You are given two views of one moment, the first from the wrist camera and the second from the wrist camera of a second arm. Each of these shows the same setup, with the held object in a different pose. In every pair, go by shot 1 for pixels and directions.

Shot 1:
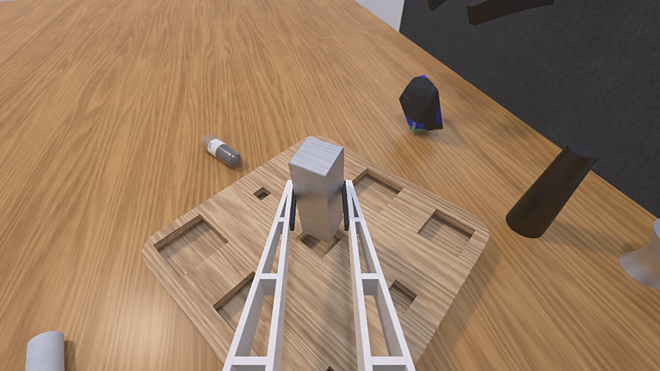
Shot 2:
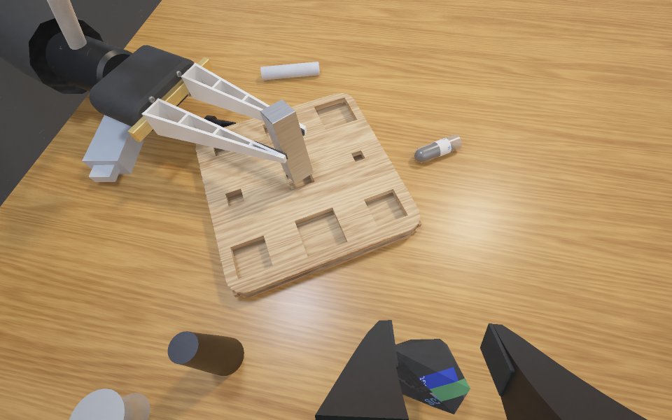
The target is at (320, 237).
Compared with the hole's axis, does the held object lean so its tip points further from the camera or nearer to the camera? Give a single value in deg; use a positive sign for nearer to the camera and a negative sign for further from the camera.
-8

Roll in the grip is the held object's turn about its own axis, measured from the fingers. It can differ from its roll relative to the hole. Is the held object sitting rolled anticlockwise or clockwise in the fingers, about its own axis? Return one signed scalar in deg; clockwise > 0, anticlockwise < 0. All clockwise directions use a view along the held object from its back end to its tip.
+27

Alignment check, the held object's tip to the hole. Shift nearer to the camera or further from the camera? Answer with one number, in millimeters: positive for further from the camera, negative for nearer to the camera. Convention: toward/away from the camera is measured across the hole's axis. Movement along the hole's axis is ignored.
-2.6

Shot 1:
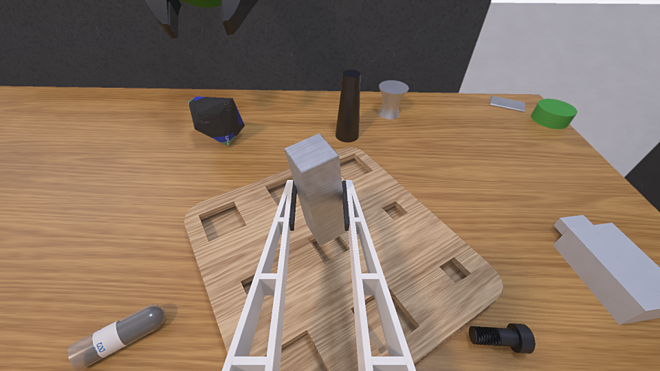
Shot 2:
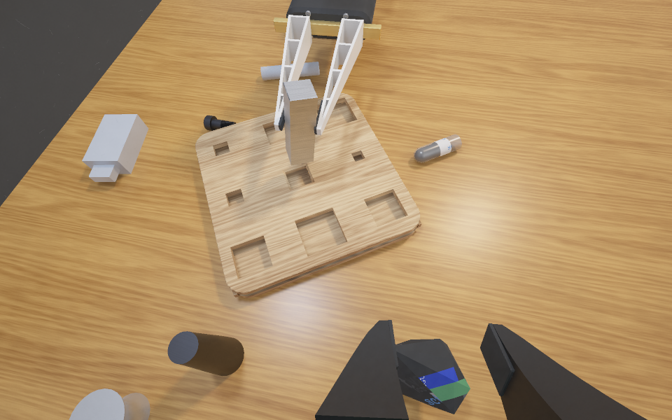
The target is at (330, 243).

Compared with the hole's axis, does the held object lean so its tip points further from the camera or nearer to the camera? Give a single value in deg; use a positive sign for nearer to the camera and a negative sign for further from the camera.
-5

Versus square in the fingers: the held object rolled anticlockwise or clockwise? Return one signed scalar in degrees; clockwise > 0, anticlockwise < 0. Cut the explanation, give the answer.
-28

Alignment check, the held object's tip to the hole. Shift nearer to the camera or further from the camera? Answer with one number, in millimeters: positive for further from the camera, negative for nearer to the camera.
+5.3

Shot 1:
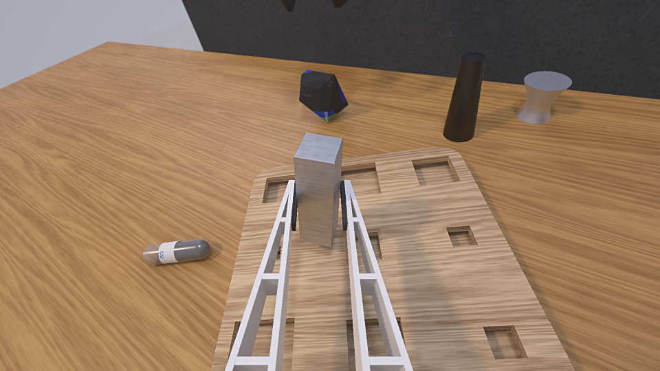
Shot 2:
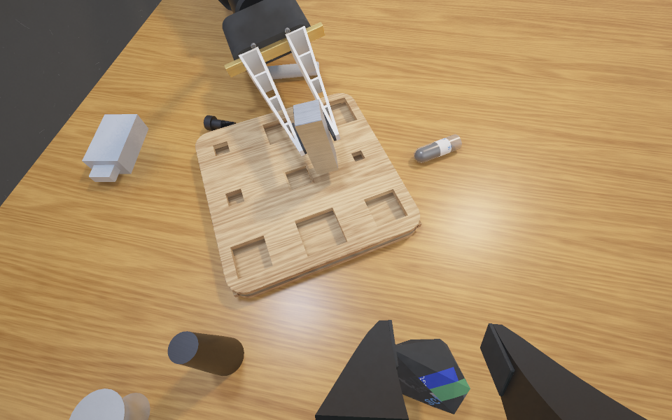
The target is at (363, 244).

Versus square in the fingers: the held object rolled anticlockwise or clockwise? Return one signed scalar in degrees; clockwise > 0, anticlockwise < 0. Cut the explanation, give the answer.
+14

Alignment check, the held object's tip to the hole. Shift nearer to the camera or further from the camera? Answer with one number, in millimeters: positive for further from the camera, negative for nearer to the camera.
-7.9

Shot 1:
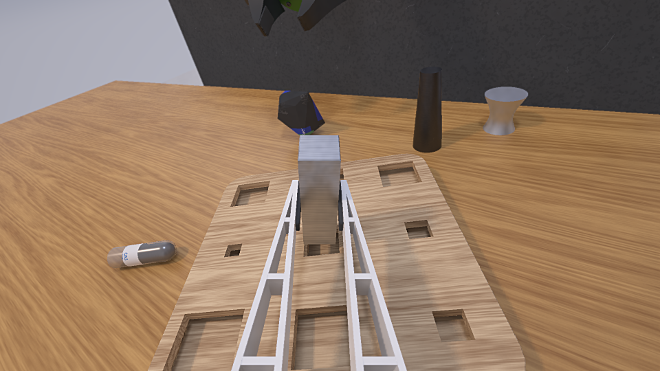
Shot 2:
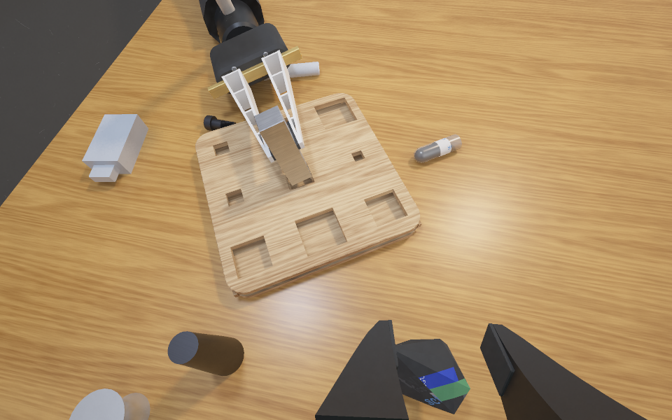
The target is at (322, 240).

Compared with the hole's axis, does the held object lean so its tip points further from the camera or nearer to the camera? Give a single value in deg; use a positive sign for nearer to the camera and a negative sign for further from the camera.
-9

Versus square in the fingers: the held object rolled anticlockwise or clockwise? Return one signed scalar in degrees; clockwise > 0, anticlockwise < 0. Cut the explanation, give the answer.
0

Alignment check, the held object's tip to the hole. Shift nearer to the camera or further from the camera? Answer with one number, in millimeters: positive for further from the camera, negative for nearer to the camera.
-2.2

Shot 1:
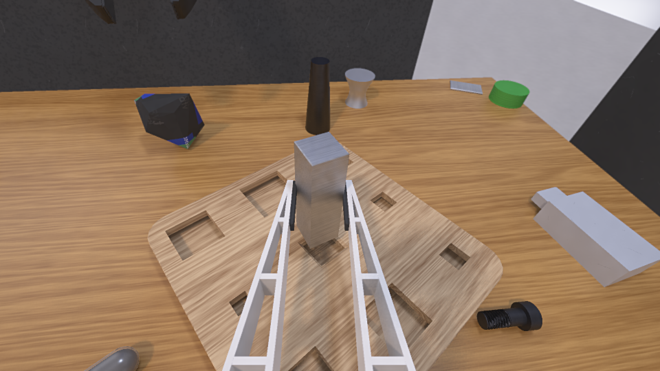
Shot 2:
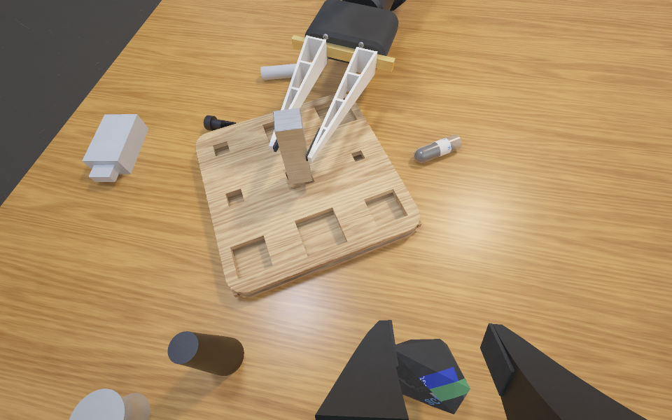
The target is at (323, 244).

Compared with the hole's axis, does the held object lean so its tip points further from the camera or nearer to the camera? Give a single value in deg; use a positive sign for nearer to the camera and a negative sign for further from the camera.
0

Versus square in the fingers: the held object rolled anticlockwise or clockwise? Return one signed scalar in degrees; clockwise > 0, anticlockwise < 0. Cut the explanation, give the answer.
-28

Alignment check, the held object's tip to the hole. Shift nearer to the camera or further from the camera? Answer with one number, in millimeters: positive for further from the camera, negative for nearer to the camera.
-3.0

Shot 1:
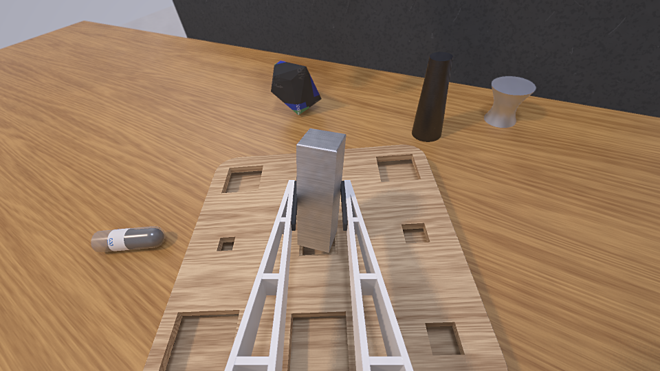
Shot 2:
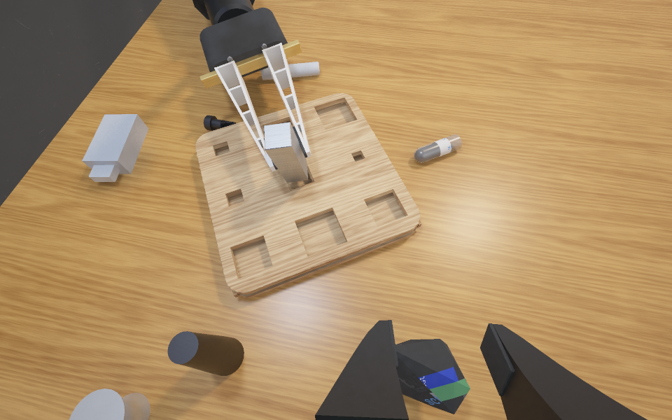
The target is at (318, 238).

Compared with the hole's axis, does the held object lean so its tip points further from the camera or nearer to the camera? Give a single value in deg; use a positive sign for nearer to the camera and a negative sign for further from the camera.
+9

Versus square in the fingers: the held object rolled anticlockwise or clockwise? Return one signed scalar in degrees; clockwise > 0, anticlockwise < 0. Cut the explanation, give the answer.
+17

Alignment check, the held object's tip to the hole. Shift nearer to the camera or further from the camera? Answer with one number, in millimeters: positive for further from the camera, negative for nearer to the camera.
+2.2
